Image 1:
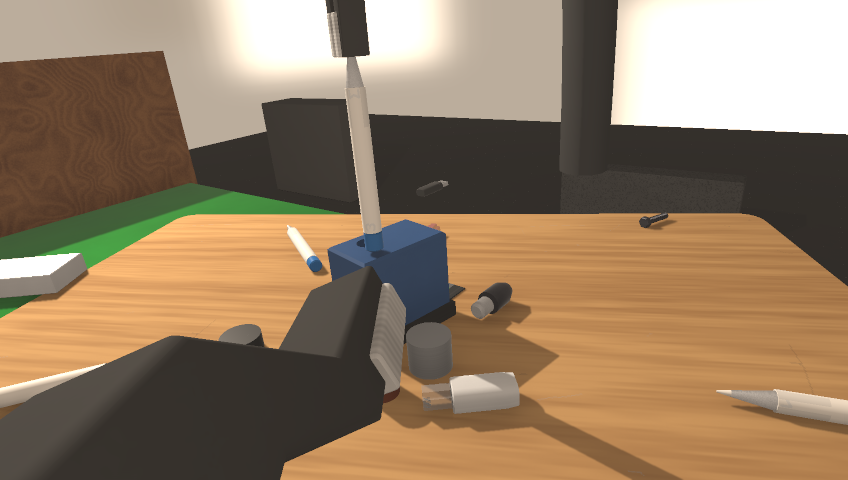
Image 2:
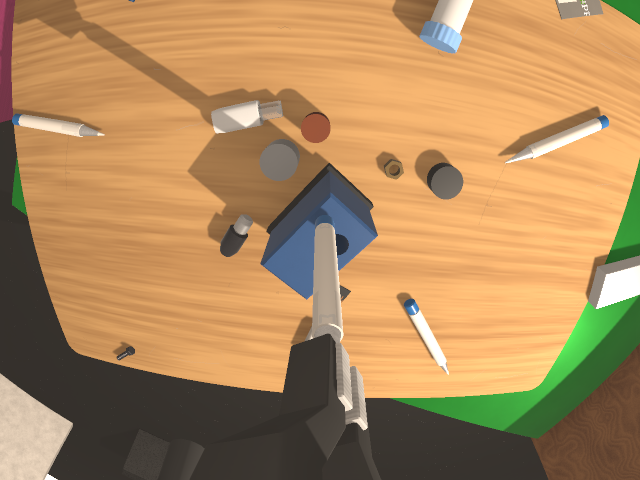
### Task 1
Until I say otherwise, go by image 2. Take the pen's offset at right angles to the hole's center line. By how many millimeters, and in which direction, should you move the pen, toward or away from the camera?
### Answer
15.4 mm away from the camera

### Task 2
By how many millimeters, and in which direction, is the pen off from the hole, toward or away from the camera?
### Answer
15.4 mm toward the camera

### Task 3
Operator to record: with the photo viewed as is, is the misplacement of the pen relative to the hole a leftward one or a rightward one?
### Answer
Leftward

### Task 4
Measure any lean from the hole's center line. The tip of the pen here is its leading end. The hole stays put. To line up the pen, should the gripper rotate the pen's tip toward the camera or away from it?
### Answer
Rotate the tip 2.4° away from the camera.
